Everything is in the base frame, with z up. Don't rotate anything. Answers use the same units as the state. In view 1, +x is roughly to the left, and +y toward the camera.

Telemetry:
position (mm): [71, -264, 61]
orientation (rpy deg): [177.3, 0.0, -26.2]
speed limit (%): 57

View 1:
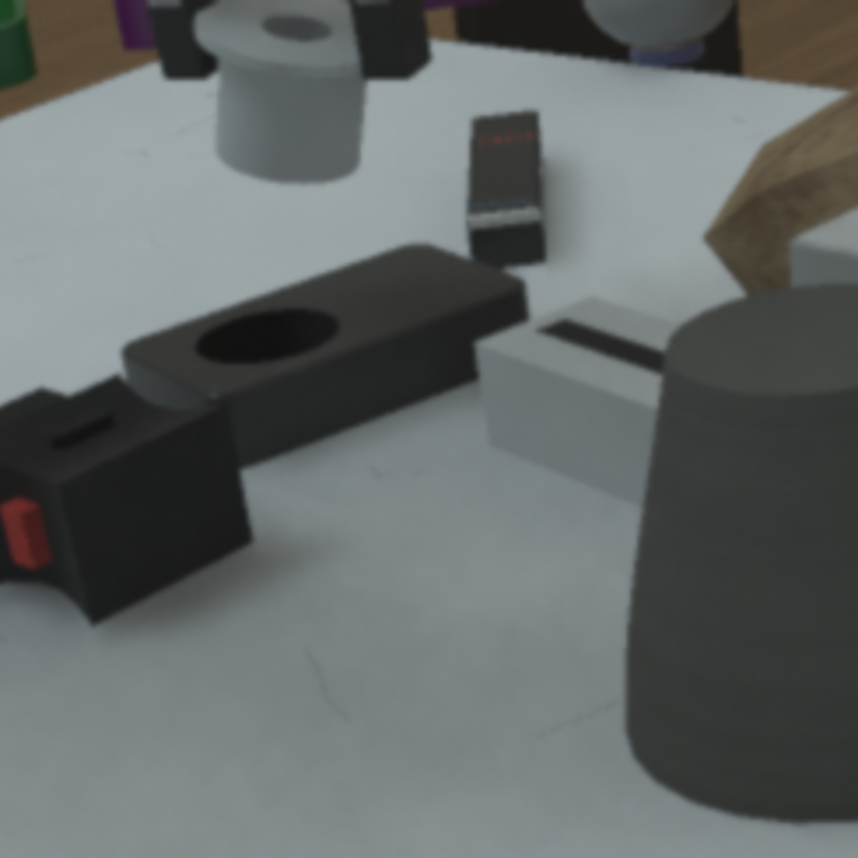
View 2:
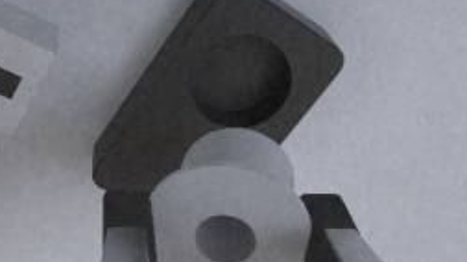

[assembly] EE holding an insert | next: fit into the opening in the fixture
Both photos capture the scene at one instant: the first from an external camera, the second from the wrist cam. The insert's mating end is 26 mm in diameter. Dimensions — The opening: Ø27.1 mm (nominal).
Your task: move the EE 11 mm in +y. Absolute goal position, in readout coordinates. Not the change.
[71, -253, 61]
